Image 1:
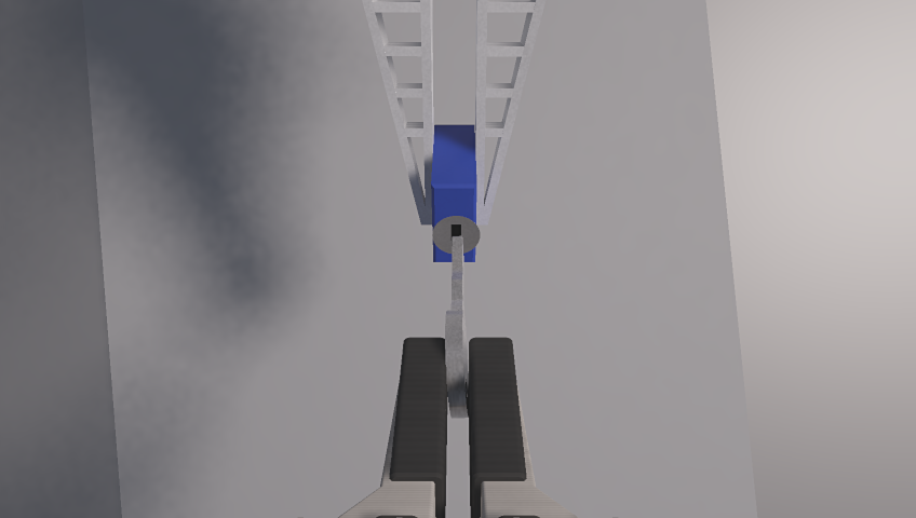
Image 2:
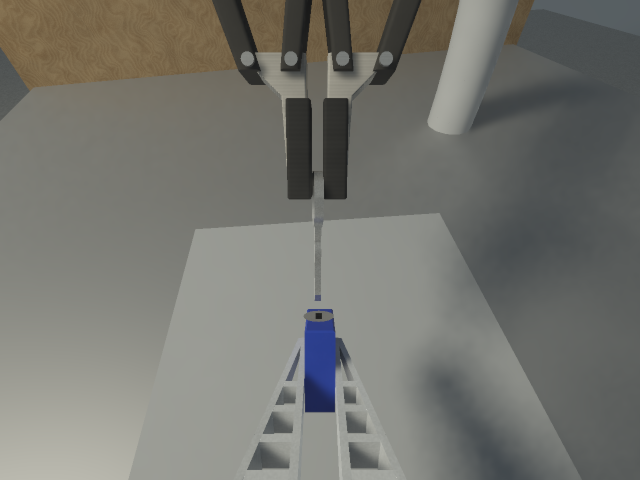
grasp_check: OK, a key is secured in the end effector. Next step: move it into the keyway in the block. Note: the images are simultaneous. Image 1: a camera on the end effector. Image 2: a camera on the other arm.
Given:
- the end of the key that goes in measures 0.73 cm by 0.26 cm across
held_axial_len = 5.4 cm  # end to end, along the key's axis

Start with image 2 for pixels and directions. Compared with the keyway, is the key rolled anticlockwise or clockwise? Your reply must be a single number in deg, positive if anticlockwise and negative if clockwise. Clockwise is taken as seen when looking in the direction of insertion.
4
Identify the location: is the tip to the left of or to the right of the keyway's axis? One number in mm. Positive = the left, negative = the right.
0.5
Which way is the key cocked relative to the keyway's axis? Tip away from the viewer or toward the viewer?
toward
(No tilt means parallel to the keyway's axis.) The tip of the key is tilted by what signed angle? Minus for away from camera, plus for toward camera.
+3°
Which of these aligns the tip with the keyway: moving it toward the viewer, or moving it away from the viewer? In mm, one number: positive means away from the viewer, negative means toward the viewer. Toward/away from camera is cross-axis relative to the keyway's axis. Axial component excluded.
5.3
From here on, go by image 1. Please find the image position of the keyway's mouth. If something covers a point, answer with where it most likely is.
[456, 235]
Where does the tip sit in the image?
[457, 239]
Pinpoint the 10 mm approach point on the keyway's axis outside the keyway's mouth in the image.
[456, 257]
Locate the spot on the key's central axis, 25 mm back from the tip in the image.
[457, 306]
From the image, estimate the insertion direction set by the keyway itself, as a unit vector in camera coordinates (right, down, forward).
[0.00, -0.63, 0.78]
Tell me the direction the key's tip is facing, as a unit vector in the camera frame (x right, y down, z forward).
[0.00, -0.66, 0.75]
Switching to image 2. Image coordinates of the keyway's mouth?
[318, 316]
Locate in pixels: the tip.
[317, 300]
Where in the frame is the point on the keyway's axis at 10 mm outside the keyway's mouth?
[318, 294]
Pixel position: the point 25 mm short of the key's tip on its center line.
[317, 241]
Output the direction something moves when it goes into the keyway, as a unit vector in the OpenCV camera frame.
[0.00, 0.99, 0.12]
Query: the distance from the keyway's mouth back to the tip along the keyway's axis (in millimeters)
8.9 mm
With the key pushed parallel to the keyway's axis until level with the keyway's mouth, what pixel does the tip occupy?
[317, 320]
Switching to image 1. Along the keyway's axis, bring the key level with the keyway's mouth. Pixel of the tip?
[457, 219]
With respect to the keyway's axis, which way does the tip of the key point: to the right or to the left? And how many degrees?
0°
